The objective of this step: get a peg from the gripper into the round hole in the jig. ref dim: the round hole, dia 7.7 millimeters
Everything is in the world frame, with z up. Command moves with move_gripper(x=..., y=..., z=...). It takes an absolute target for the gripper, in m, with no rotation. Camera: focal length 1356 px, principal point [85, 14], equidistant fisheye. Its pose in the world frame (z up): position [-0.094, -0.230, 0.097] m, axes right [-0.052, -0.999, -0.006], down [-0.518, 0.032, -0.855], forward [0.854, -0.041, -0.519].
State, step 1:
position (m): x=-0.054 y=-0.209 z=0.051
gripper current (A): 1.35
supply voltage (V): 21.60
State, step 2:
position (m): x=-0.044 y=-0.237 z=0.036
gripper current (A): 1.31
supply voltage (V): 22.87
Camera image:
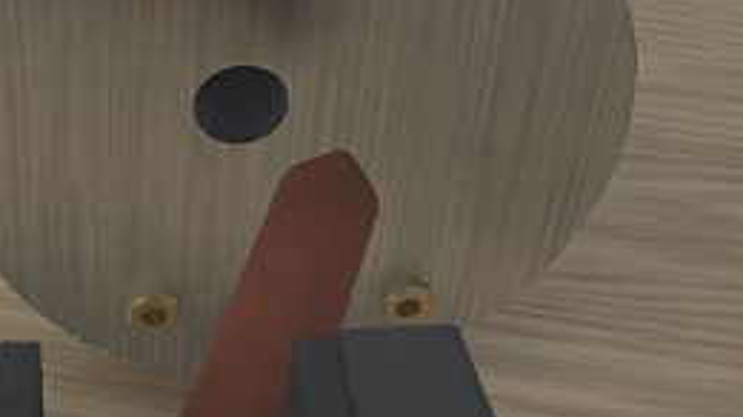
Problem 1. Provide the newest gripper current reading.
1.31 A
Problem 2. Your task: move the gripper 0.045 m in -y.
move_gripper(x=-0.044, y=-0.282, z=0.036)
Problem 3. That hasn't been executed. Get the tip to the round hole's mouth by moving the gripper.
move_gripper(x=-0.035, y=-0.231, z=0.035)
